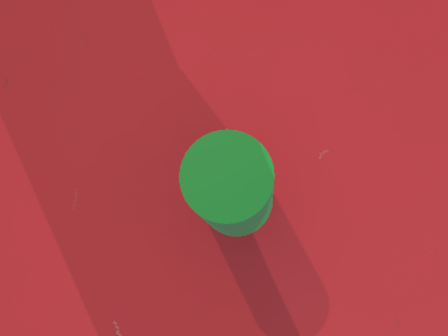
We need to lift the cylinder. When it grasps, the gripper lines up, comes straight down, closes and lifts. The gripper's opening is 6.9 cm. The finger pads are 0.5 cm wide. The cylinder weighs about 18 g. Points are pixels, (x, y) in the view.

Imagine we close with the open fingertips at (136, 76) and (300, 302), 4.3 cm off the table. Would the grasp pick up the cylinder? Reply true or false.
true
